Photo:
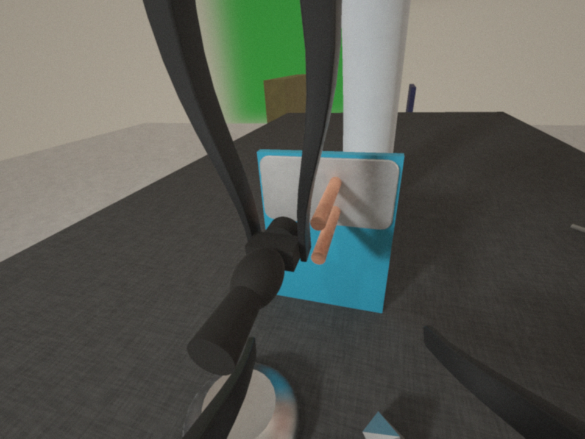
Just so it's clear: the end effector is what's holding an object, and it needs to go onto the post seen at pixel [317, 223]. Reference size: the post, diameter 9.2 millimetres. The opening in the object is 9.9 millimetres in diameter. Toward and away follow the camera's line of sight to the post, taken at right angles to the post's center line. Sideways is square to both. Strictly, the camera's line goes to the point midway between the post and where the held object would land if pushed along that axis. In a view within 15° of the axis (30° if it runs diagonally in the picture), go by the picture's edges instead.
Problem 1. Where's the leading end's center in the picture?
(285, 231)
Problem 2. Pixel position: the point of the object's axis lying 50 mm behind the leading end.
(243, 301)
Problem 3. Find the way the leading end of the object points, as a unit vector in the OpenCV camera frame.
[0.28, -0.48, 0.83]
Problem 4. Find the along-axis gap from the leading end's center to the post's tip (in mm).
23 mm
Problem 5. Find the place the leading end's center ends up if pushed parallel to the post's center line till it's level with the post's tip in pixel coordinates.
(297, 211)
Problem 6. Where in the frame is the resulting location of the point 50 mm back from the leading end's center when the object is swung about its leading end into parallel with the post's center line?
(243, 301)
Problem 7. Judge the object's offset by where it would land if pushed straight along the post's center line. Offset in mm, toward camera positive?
1 mm
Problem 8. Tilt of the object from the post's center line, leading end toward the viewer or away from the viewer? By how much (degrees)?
0.0 deg
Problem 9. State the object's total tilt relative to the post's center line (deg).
0.0 deg
